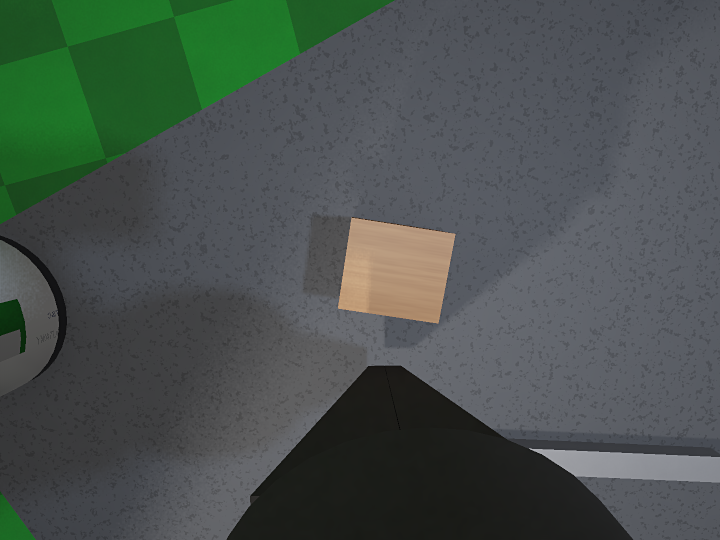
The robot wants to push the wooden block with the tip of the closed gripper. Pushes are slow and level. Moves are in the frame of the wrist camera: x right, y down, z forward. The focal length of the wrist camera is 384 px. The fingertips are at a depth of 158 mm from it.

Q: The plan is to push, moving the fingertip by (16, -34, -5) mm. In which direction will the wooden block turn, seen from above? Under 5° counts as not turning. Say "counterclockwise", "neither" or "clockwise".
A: counterclockwise

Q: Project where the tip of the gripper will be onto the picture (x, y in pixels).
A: (425, 300)

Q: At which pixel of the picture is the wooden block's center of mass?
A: (392, 266)

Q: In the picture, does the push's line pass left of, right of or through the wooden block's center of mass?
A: Right of it

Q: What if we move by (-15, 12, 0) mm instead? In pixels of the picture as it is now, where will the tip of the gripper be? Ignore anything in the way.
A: (348, 412)
